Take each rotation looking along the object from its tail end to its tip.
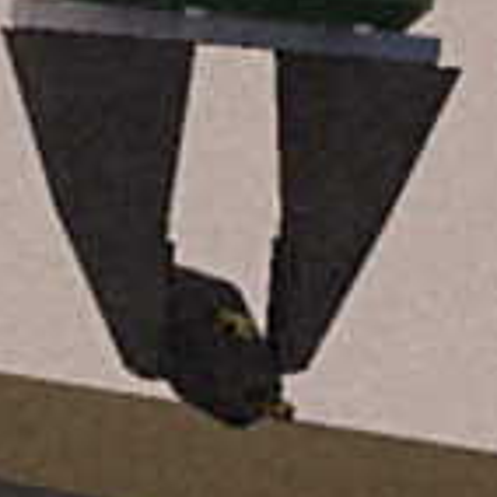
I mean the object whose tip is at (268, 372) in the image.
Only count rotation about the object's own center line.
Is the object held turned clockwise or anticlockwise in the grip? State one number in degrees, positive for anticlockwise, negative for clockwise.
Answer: -29.5
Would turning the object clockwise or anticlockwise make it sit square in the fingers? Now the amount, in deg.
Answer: 29.5° anticlockwise
